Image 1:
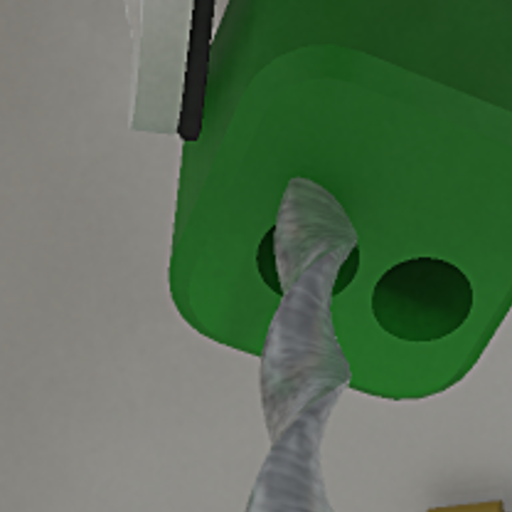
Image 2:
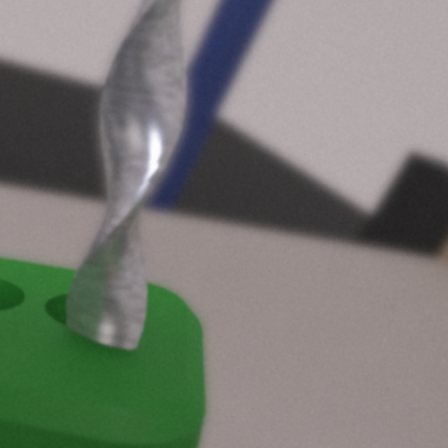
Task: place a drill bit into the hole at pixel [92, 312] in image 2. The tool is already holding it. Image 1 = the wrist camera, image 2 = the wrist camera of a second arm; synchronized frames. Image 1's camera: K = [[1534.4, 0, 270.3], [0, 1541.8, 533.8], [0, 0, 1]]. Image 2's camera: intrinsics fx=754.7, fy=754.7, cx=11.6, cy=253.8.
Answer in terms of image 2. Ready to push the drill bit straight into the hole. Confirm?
Not yet. Tilt the drill bit's back end 4 degrees closer to the camera, pivoting on its leading end. Shift the drill bit 1.0 mm left and 5.4 mm farther from the camera. Then push it straight in.
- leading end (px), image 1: [318, 205]
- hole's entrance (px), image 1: [308, 259]
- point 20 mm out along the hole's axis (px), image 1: [308, 404]
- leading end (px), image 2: [100, 335]
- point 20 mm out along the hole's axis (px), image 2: [123, 95]
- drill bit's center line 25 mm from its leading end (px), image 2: [155, 35]
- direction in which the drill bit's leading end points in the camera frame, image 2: [-0.14, 0.95, 0.27]
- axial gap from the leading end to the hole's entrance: 0.3 mm
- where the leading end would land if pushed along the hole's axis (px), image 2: [100, 338]
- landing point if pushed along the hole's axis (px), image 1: [318, 203]

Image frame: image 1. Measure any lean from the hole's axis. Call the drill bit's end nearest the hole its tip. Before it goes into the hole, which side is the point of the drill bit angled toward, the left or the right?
It's angled toward the right.

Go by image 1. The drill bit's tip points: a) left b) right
b
